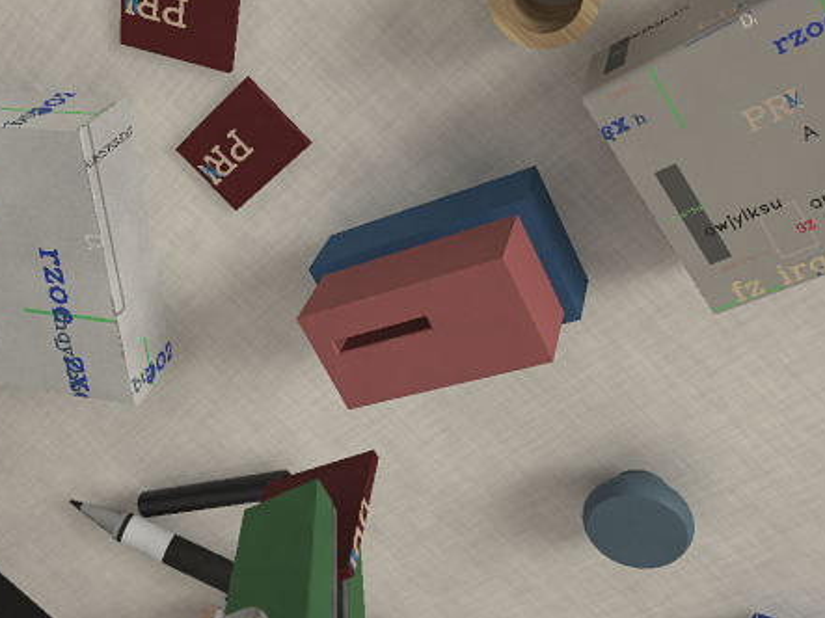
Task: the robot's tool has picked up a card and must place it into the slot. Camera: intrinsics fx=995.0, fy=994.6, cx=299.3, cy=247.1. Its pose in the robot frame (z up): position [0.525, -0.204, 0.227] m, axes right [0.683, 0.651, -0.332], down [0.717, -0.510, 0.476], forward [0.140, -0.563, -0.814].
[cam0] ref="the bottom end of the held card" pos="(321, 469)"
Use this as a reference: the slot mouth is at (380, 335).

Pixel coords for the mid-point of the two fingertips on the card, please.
(302, 531)

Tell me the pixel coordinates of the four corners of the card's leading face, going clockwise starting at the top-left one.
(267, 481), (374, 448), (379, 457), (272, 489)

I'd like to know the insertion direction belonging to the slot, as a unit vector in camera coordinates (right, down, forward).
[0.33, -0.48, 0.81]

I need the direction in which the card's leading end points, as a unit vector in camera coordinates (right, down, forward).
[0.20, -0.43, 0.88]

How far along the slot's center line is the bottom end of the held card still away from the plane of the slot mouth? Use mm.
48.0 mm

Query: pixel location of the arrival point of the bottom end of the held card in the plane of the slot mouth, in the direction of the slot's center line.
(386, 335)

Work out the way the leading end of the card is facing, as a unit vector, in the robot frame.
[-0.05, -0.14, -0.99]

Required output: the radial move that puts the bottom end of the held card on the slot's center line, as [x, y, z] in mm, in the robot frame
[-0.6, -1.3, 0.0]

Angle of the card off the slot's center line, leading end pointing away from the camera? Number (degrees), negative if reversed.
6

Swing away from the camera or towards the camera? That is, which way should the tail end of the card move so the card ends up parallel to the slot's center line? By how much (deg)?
Away, 6°

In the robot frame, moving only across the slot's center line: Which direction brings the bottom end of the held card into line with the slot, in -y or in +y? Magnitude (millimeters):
-y, 1.3 mm

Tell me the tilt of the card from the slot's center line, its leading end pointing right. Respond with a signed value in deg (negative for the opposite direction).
-6

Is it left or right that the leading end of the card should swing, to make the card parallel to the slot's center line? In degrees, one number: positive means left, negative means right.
-6

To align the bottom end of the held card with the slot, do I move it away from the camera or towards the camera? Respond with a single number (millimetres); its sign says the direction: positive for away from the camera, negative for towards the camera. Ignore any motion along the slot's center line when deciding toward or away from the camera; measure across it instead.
0.9
